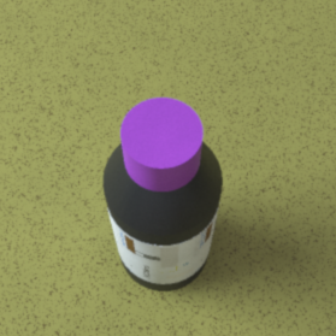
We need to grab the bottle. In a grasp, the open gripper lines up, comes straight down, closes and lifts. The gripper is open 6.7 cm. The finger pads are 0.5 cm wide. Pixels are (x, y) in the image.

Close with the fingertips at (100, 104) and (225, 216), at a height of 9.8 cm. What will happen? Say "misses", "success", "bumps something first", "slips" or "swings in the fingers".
success
